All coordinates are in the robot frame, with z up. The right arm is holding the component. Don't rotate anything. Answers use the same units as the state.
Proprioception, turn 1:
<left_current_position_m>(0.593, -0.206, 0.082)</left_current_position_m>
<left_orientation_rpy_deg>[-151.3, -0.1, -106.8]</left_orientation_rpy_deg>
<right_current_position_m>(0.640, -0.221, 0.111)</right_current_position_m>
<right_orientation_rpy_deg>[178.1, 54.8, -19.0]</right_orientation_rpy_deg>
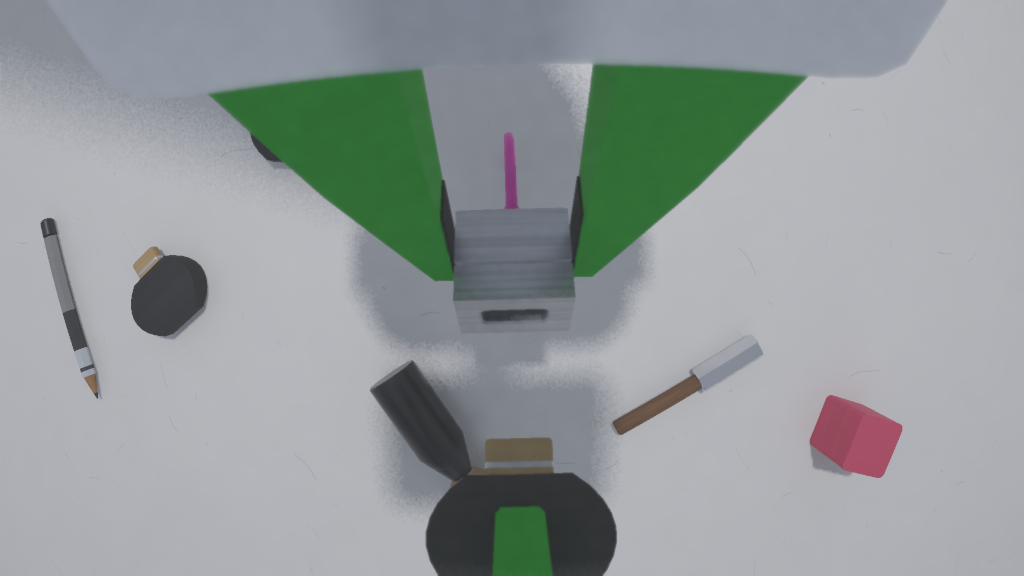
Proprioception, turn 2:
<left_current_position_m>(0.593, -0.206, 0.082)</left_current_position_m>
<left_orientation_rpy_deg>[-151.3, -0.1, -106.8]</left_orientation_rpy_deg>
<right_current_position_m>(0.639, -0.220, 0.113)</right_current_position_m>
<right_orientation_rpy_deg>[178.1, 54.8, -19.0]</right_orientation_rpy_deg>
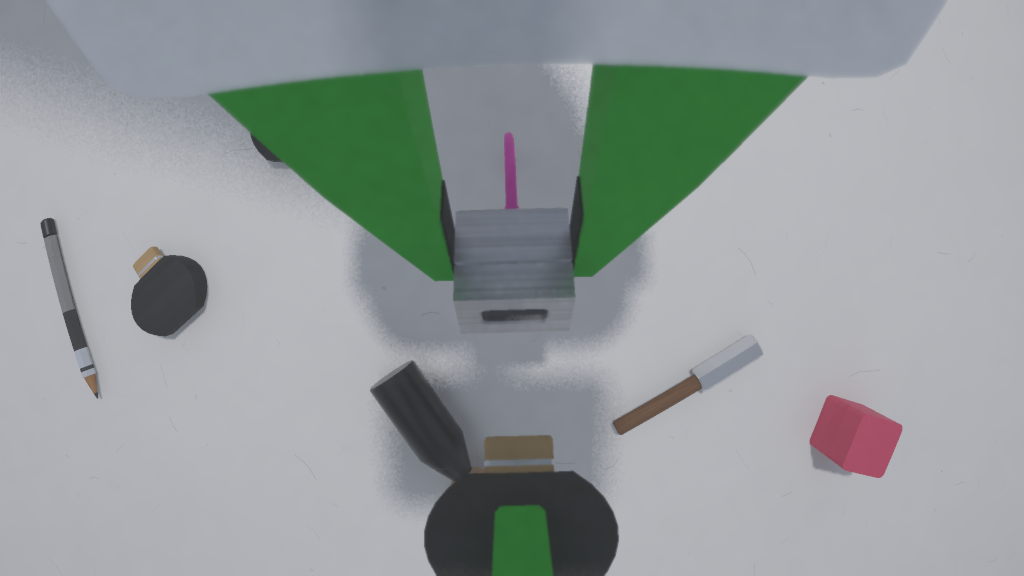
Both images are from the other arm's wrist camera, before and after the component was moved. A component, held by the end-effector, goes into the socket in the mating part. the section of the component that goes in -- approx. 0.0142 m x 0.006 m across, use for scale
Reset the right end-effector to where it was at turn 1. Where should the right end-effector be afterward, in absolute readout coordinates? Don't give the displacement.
(0.640, -0.221, 0.111)
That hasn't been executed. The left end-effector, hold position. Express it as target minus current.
(0.000, 0.000, 0.000)
